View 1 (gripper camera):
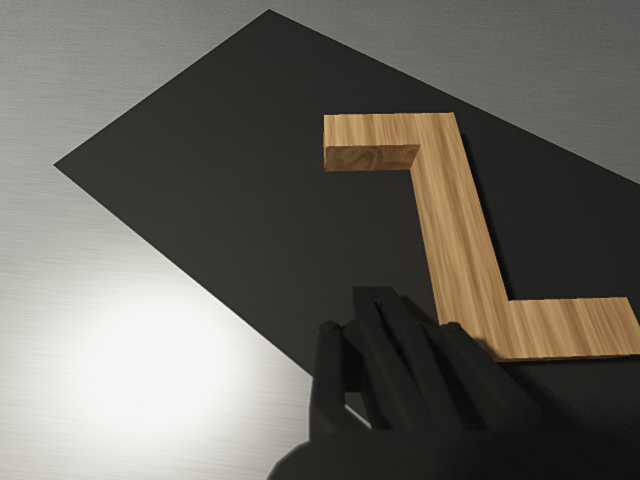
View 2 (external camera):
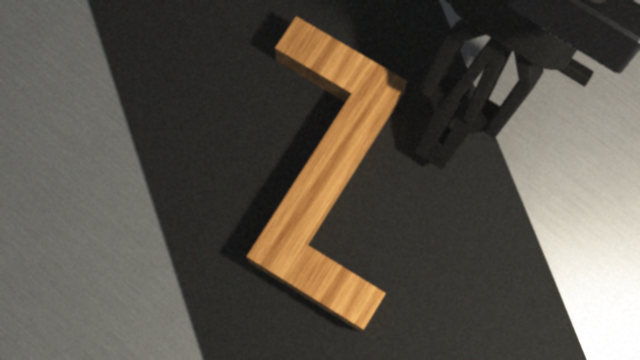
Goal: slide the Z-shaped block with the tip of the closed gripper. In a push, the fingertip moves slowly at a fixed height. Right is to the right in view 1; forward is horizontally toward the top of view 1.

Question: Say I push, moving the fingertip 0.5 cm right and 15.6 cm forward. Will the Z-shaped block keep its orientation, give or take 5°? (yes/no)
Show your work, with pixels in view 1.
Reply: The push goes from (371, 307) to (363, 86).
In view 1, it goes mostly up.
The center of mass is at (450, 223).
The push's line passes left of the center of mass.
Pushing up, left of the center of mass, turns it clockwise.
Answer: no

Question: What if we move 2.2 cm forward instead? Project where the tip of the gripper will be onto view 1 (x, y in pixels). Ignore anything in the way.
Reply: (368, 265)

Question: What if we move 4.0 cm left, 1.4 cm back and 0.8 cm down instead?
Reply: (289, 339)
